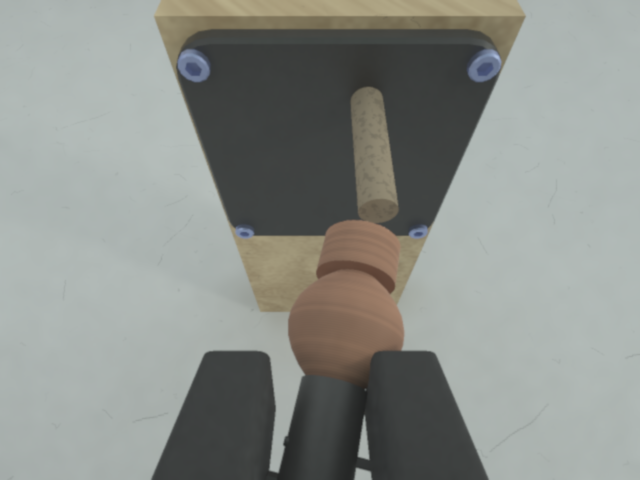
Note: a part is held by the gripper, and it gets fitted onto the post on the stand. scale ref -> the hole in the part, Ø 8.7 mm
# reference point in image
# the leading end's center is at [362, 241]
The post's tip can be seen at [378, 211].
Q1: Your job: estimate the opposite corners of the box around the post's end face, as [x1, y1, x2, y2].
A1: [358, 198, 398, 222]

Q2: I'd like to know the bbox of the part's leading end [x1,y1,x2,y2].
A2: [326, 219, 400, 261]

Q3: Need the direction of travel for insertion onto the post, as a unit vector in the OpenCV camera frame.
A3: [0.00, -0.84, 0.54]

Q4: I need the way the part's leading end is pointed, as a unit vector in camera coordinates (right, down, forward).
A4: [0.22, -0.83, 0.52]

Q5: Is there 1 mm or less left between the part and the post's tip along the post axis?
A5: no

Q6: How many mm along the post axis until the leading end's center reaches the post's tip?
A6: 7.2 mm

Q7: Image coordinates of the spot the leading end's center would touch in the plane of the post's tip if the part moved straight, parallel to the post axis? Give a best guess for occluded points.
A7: [360, 211]

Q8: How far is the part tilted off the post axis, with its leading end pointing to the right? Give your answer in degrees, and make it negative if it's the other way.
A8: 12.8

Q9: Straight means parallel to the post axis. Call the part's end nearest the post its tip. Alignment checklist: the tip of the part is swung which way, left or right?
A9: right

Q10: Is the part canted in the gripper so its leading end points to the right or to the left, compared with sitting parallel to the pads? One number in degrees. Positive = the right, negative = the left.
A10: 12.9
